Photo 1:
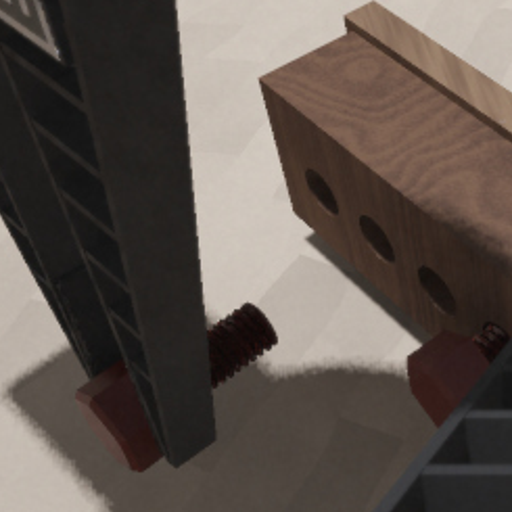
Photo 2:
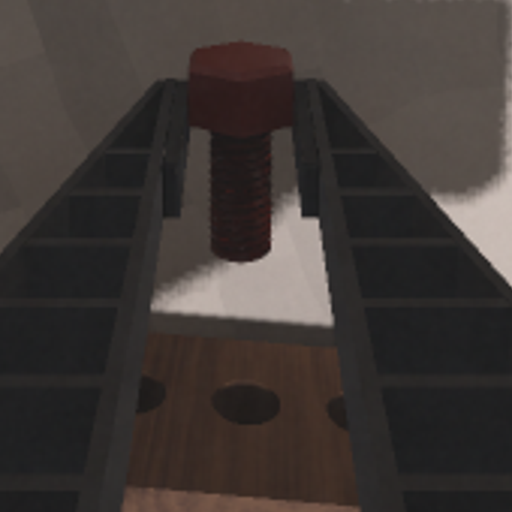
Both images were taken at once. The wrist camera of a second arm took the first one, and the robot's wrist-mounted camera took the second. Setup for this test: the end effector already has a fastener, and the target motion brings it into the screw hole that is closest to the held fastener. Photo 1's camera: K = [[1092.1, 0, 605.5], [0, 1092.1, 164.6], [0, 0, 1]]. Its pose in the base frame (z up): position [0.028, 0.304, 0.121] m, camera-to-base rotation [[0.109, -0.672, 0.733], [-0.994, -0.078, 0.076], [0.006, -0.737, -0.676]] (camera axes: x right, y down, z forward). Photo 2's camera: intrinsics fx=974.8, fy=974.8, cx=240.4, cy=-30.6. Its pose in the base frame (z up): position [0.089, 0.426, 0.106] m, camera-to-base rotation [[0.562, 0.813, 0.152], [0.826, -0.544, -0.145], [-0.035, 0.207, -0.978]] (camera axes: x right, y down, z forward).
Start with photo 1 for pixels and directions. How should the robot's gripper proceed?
Swing the fastener's back end 3° up in the image and 3° farther from the camera, pivoting on its tip. Shift the fastener 1.7 mm up in the image and 2.5 mm farther from the camera. Then slide it straight in.
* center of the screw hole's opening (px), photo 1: (376, 239)
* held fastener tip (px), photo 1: (262, 323)
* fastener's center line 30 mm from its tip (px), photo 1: (113, 427)
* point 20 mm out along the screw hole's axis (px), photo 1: (290, 294)
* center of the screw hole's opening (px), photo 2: (246, 402)
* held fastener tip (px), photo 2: (240, 248)
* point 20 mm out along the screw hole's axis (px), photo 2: (255, 292)
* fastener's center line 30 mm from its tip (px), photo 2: (240, 67)
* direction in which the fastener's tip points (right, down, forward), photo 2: [0.00, 0.98, 0.22]
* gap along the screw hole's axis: 27.9 mm
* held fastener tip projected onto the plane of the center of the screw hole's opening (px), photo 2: (228, 403)
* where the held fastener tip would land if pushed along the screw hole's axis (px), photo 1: (385, 244)
